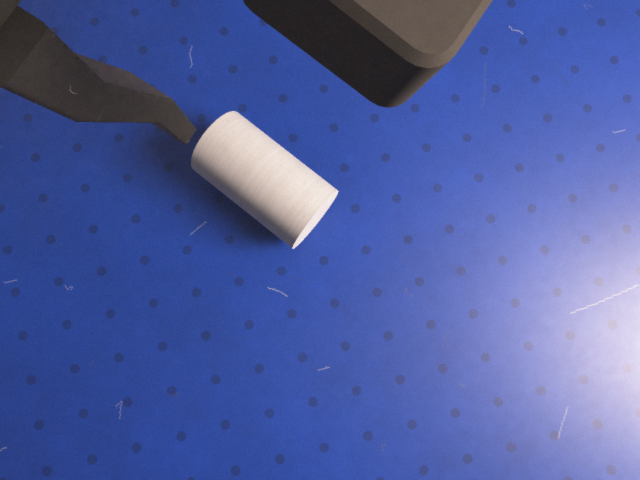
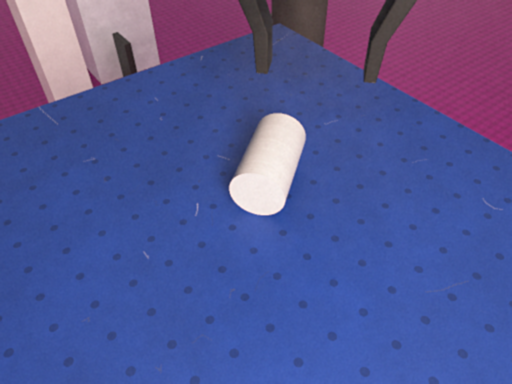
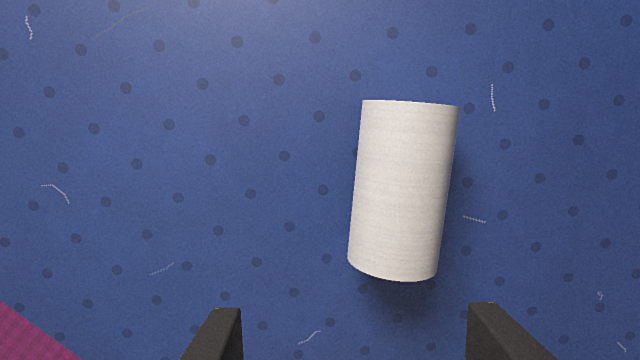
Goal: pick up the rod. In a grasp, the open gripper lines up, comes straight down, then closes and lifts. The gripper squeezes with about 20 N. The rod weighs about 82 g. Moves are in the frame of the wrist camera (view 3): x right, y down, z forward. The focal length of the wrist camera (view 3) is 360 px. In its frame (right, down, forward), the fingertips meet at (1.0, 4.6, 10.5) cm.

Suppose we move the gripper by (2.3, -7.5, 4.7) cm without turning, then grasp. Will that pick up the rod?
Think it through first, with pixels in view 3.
Open fingertips: (320, 112) and (474, 109)
Their height above the table: 2.2 cm
Way in: clear.
The fingers overlap it by 1.8 cm from their tips.
Width at the pads: 3.9 cm
Once gripped, the pads press on it about 10° from head-on.
Weight: about 82 g
Center of mass: (400, 185), 3.1 cm horizontally from the middle of where it's gripped
The pads can hold that.
Answer: Yes
